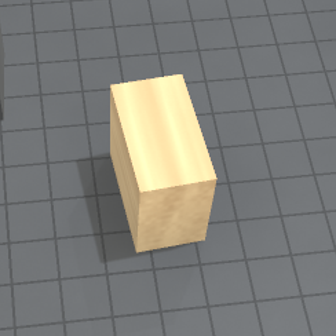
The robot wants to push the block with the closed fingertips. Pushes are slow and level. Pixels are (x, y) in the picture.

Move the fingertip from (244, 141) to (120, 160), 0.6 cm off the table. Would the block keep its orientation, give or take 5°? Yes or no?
No
